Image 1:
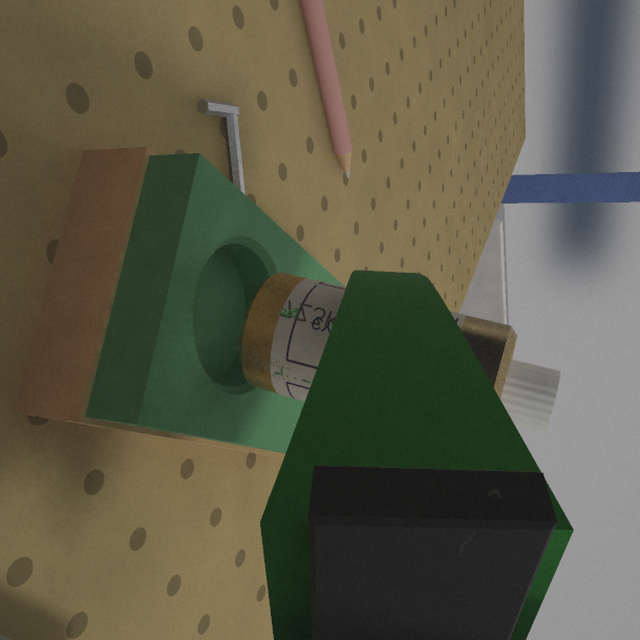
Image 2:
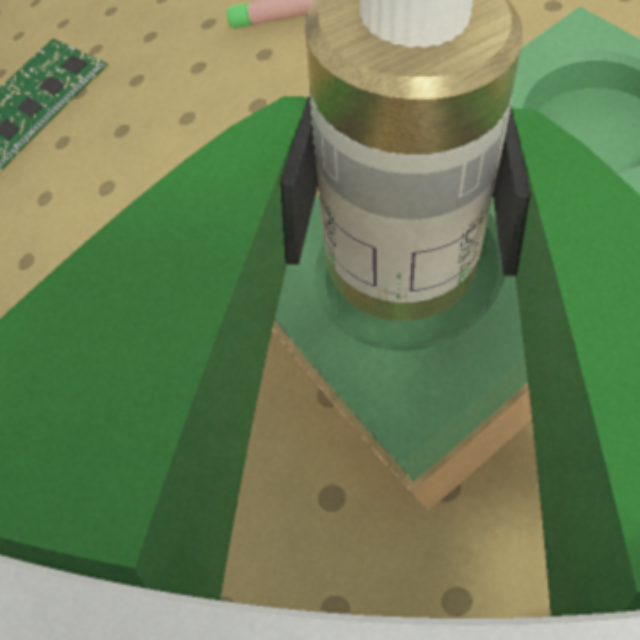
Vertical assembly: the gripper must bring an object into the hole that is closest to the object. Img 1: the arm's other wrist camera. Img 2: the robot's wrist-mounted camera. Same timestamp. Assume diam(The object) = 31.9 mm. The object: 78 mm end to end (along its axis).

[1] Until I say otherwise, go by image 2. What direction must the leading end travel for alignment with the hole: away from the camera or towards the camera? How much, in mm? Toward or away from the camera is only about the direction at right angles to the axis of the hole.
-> Away, 5 mm
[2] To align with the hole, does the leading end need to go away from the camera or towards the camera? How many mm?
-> Away, 5 mm
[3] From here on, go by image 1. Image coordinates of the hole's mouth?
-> (243,316)
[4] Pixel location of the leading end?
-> (264,328)
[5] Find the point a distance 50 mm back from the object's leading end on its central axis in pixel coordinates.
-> (443,374)
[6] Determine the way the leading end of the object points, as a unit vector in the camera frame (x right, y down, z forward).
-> [-0.95, -0.25, 0.20]
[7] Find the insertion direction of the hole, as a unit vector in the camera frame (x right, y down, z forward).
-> [-0.94, -0.09, 0.33]
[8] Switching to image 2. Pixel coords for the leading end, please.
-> (401,258)
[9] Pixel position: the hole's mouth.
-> (409,262)
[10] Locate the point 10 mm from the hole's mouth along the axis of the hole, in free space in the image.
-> (401,237)
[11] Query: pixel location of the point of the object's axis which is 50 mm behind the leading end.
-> (410,88)
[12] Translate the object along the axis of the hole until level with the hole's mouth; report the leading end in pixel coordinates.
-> (409,281)
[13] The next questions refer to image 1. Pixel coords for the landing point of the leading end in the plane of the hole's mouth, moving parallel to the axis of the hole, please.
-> (234,326)
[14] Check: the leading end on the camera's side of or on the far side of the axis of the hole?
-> Camera's side
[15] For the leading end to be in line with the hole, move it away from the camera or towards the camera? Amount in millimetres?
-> Away, 4 mm
